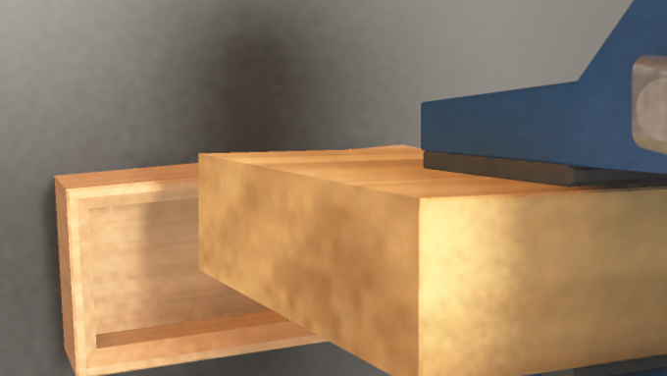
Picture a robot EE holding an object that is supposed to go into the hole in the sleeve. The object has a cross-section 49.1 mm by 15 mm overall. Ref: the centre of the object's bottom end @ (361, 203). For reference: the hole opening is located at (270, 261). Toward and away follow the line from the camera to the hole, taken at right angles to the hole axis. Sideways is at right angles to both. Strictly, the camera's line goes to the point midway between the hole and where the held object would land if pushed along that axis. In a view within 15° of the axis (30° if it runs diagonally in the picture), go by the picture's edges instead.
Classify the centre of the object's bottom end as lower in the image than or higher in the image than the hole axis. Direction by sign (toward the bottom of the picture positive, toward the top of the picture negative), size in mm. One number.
-13.7
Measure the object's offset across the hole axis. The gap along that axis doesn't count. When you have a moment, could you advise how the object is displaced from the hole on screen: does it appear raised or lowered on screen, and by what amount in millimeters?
Raised, 13.7 mm
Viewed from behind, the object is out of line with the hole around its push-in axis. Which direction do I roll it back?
Counterclockwise
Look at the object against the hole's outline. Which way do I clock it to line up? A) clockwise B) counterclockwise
B
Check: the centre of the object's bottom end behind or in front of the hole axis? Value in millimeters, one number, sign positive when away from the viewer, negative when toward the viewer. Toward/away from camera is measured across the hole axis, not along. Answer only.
0.7
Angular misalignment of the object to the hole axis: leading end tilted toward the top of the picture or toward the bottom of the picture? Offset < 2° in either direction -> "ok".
Down
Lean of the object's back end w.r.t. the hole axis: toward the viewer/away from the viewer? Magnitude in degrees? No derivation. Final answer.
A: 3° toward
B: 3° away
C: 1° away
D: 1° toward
B
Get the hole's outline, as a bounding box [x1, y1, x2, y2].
[91, 177, 430, 353]
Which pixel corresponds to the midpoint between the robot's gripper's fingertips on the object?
(489, 233)
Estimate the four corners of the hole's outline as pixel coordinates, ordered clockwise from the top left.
(91, 210), (427, 177), (430, 305), (98, 353)
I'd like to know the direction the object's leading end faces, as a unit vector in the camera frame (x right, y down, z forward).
[-0.34, -0.01, 0.94]
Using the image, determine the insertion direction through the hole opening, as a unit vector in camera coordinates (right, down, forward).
[-0.25, -0.06, 0.97]
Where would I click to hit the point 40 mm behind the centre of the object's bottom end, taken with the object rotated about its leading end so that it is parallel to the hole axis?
(566, 281)
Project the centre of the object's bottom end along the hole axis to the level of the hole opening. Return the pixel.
(313, 184)
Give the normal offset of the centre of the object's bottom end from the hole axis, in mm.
13.7 mm
